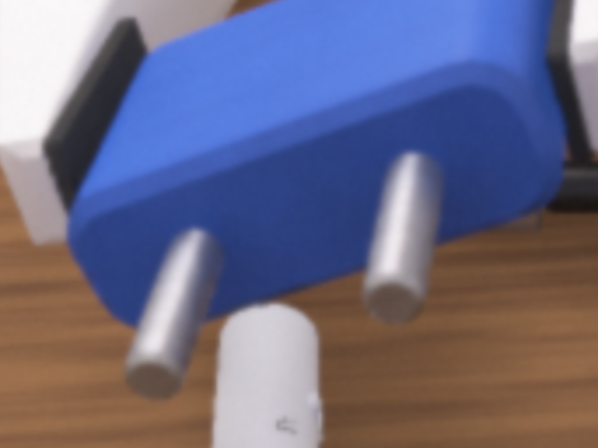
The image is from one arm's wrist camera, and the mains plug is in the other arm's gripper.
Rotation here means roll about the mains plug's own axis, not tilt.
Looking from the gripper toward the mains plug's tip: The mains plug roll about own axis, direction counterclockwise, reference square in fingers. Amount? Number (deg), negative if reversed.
-10
